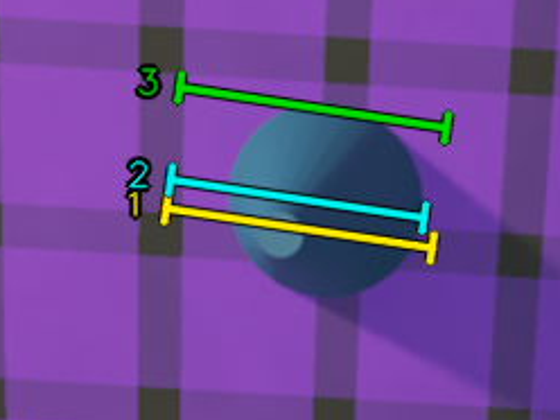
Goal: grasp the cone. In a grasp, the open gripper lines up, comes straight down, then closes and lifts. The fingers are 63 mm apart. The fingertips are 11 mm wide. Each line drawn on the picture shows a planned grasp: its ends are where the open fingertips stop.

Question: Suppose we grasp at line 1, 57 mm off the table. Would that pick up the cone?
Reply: Yes
